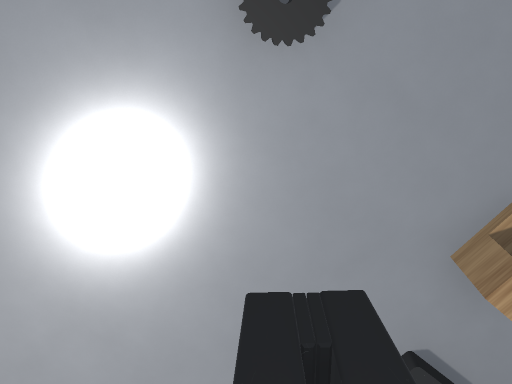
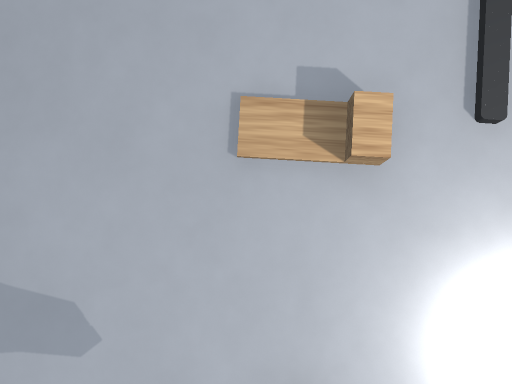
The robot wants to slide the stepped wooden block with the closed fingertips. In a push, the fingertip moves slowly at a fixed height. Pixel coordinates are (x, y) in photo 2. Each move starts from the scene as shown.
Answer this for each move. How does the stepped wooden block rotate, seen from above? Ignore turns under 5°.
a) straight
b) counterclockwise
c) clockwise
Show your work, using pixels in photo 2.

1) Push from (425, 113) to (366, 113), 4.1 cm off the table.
Center of mass: (341, 129)
Looking along the push, its line passes 0.9 cm right of the center of mass.
Pushing on the right turns it counterclockwise.
Answer: b

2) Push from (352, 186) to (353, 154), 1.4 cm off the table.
Center of mass: (341, 129)
Looking along the push, its line passes 1.2 cm right of the center of mass.
Pushing on the right turns it counterclockwise.
Answer: b
